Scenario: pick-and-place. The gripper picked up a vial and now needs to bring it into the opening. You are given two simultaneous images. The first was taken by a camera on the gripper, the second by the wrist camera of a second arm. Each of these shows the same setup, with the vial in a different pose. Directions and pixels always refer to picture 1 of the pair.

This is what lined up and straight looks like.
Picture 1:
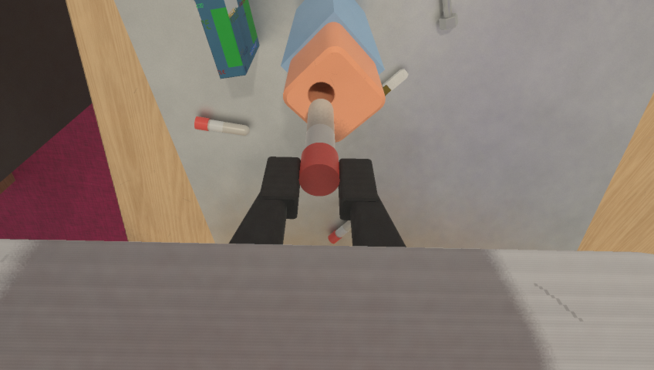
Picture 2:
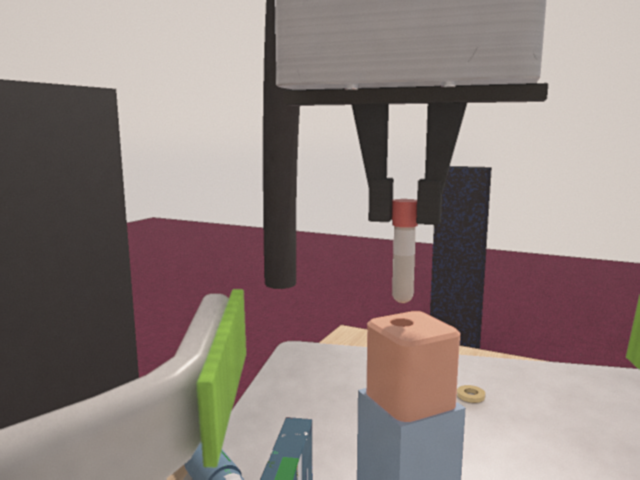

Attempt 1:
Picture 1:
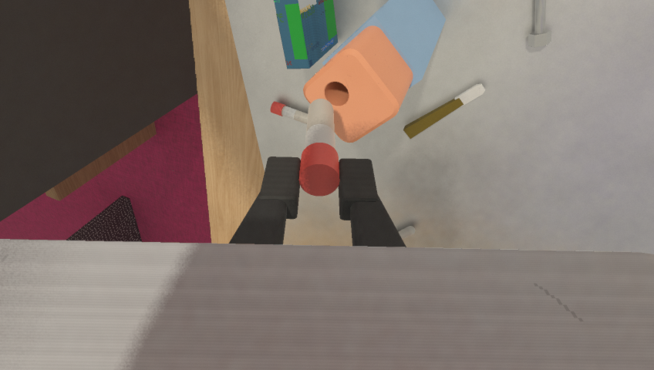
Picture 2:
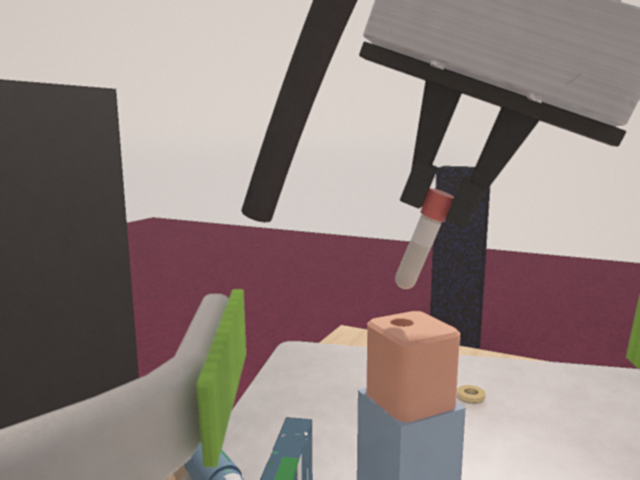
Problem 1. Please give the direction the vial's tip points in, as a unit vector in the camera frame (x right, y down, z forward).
[0.00, -0.61, 0.79]
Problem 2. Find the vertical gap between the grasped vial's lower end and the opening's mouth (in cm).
1.47

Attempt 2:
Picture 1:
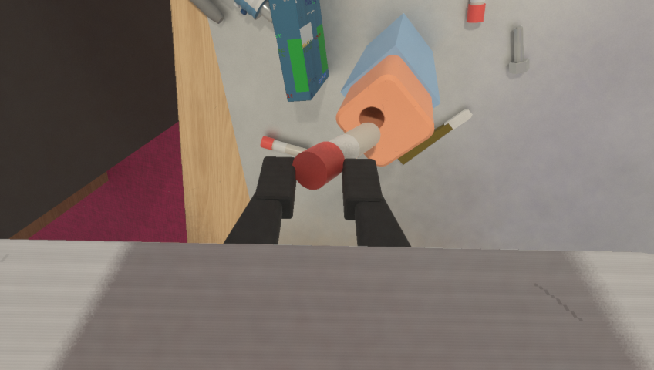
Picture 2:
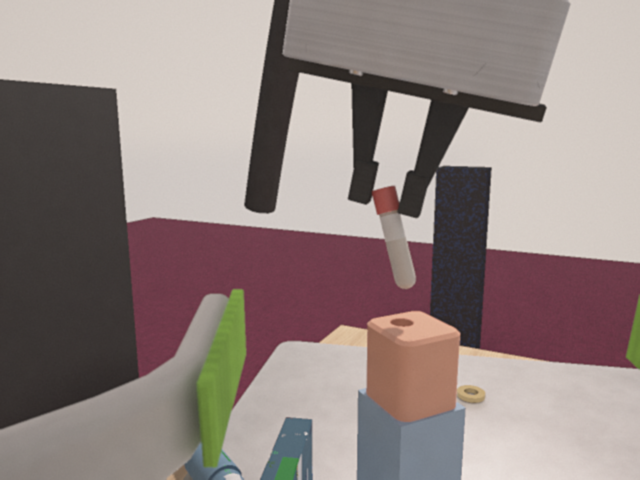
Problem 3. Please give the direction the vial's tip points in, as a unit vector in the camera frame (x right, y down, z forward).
[0.48, -0.35, 0.80]
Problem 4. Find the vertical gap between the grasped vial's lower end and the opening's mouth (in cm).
1.48

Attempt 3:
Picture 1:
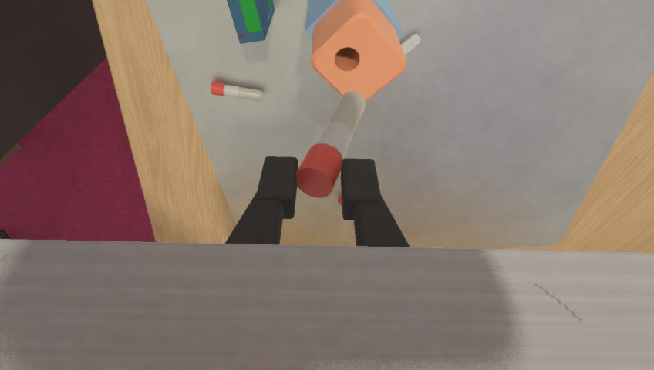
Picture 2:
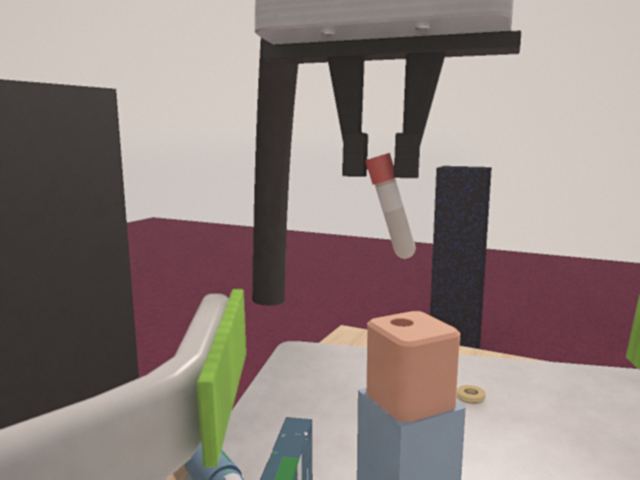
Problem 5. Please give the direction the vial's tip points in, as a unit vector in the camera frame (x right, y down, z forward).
[0.31, -0.67, 0.67]
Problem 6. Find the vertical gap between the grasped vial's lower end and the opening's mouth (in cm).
2.85

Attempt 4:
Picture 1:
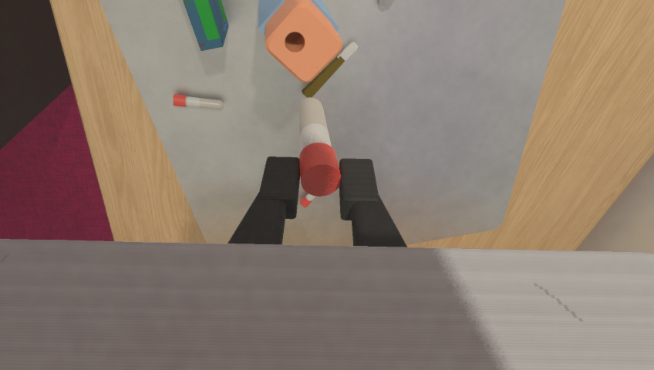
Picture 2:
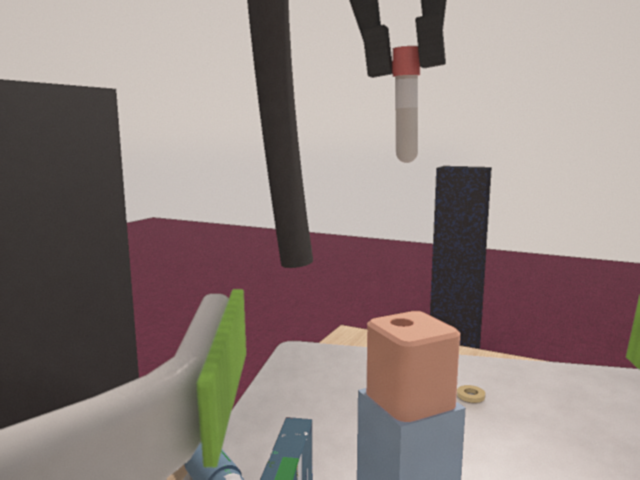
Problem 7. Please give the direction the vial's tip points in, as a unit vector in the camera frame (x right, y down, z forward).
[-0.10, -0.62, 0.78]
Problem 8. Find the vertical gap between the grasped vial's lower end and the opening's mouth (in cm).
6.71

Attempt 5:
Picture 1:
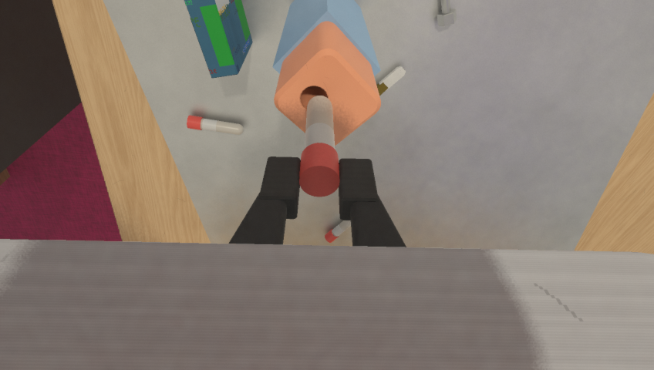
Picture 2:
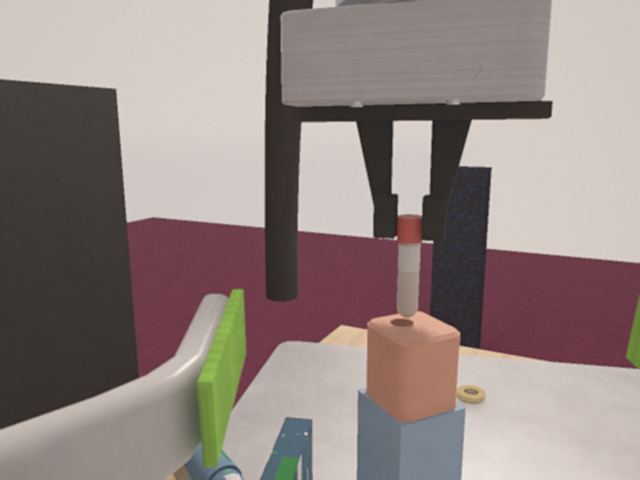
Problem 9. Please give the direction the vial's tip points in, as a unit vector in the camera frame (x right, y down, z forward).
[-0.01, -0.64, 0.76]
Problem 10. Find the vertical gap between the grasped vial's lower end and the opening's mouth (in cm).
0.26
